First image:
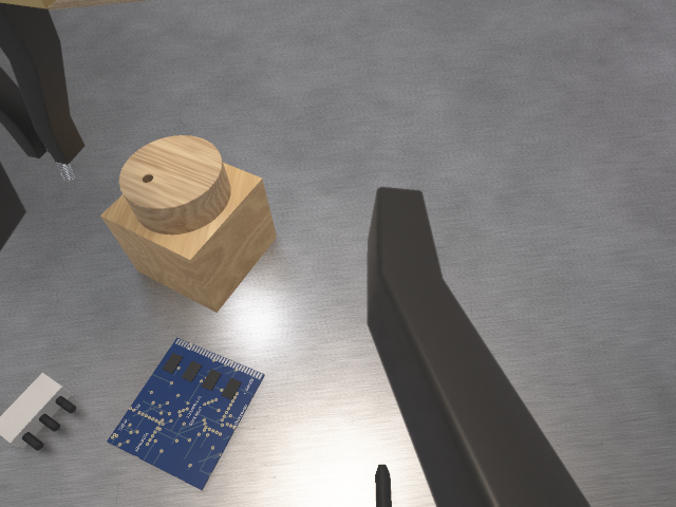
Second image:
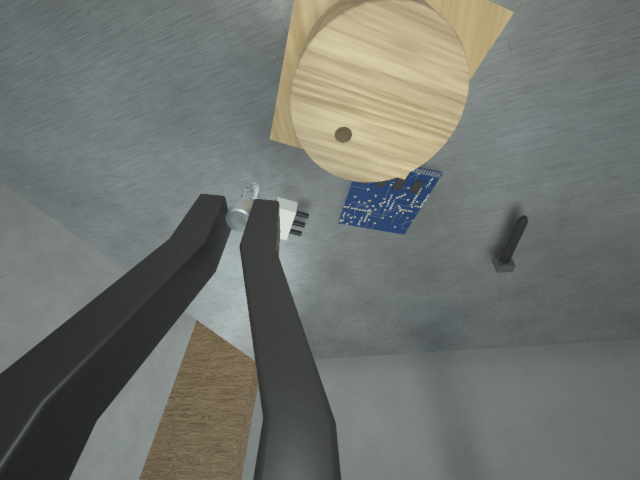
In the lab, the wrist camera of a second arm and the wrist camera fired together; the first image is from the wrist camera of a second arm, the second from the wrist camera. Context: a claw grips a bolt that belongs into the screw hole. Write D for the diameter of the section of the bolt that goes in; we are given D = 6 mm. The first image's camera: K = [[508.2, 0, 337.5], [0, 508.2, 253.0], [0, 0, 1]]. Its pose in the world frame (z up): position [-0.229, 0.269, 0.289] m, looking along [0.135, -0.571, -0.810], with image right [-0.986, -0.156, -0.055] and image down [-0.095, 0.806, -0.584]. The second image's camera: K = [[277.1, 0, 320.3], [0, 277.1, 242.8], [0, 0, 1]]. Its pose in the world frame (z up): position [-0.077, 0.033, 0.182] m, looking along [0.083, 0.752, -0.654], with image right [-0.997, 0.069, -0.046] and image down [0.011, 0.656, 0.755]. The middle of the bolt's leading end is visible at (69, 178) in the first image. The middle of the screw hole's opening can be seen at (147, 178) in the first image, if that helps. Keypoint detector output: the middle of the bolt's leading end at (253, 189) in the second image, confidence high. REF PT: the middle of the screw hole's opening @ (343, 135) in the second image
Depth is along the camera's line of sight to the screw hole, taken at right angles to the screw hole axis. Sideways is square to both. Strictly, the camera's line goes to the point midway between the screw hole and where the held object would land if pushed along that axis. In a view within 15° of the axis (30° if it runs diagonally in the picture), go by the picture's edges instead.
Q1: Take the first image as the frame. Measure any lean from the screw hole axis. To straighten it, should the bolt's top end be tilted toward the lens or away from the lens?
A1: Toward the lens, 7 degrees.
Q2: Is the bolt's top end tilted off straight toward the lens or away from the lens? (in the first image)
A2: Away from the lens, 7 degrees.
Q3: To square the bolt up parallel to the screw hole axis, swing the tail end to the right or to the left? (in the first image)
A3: Left
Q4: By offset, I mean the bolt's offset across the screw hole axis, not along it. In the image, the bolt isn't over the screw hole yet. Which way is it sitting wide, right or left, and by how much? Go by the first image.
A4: Left, 36.1 mm
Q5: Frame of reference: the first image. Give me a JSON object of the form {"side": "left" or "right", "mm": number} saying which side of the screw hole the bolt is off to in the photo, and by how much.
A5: {"side": "left", "mm": 36.1}
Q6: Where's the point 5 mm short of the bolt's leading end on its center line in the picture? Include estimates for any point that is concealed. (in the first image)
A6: (66, 170)
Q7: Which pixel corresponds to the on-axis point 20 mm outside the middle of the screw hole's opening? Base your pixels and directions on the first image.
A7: (134, 152)
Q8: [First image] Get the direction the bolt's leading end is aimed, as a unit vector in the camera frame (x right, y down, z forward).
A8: [-0.01, 0.72, 0.69]
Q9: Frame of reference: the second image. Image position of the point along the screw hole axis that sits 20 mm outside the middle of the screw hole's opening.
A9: (343, 166)
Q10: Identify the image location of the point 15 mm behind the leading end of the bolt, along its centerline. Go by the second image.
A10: (244, 208)
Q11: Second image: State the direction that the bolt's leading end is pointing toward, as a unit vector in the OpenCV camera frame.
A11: [0.03, -0.62, 0.79]
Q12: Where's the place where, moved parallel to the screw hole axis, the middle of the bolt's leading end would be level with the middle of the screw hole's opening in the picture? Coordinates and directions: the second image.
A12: (259, 172)
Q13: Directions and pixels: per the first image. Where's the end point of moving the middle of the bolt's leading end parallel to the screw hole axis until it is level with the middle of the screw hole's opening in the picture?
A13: (78, 192)
